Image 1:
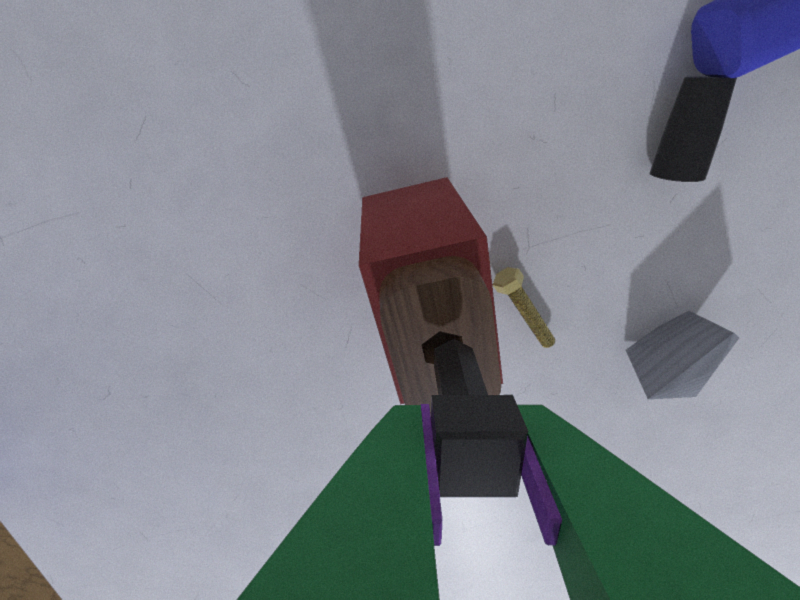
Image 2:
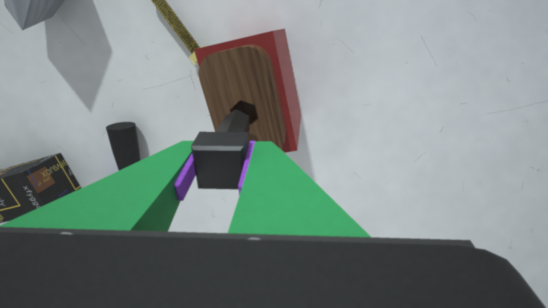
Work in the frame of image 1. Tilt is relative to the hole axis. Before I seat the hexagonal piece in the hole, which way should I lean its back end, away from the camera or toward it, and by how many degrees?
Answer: Away from the camera, by 7 degrees.
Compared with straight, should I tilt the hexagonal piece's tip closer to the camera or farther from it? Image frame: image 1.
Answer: Closer to the camera.
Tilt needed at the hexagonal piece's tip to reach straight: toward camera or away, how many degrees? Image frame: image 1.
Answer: Toward, 7°
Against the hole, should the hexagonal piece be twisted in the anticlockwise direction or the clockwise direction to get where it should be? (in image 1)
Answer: anticlockwise
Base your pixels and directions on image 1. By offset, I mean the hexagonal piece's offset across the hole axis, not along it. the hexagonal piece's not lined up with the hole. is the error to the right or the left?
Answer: to the right
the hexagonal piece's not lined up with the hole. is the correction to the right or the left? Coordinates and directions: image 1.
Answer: to the left
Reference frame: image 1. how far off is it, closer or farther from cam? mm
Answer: closer, 1.2 mm
